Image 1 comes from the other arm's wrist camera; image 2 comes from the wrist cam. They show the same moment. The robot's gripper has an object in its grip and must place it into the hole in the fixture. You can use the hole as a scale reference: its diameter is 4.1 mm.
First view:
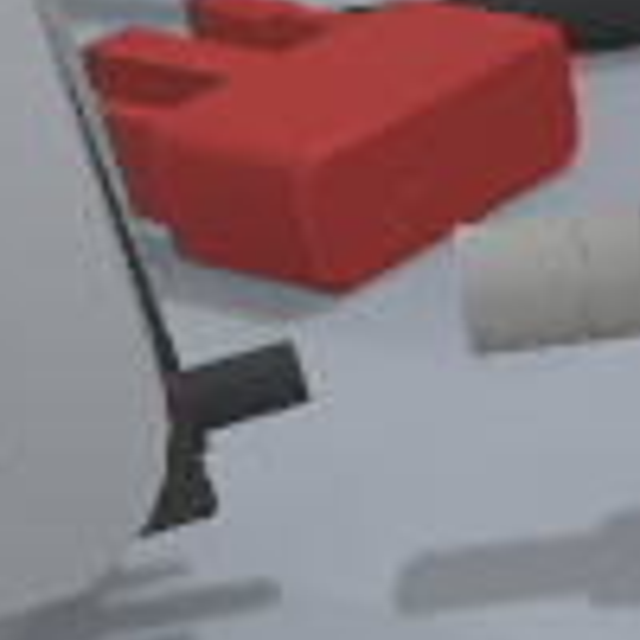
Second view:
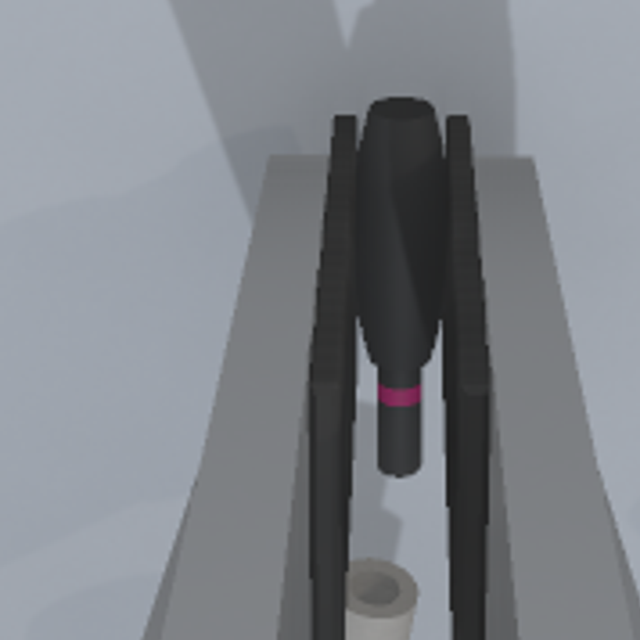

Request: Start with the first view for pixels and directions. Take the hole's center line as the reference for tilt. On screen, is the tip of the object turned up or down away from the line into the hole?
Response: up
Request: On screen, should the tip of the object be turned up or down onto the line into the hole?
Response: down
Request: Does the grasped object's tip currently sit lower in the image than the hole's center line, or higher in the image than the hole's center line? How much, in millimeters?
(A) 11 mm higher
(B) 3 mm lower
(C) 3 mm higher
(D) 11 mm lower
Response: B
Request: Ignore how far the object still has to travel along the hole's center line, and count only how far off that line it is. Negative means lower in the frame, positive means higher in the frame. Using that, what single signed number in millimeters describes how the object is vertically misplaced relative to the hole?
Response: -3 mm
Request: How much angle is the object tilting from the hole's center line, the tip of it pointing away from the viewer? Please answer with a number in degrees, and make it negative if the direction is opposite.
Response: 5
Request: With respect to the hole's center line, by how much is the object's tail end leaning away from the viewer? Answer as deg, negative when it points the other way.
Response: -5
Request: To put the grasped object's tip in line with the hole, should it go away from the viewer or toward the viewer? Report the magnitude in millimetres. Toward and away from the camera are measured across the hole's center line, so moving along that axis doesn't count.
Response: 2 mm toward
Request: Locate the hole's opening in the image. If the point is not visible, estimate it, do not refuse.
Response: (464, 290)
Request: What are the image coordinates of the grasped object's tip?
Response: (300, 370)
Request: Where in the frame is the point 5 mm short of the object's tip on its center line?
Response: (211, 396)
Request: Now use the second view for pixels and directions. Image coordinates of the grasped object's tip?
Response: (399, 466)
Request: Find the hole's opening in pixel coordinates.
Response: (374, 587)
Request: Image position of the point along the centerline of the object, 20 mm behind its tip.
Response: (400, 239)
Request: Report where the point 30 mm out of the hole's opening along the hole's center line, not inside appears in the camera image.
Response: (433, 279)
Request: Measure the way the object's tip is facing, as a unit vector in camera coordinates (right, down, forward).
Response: [-0.01, 0.93, 0.37]
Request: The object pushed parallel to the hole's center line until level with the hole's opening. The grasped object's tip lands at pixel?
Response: (381, 557)
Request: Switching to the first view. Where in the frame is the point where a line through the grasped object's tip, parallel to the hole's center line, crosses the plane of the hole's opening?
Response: (476, 350)
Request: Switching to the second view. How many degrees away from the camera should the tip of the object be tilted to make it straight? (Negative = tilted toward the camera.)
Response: 6°
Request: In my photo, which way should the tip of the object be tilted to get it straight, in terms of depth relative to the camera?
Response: Away from the camera
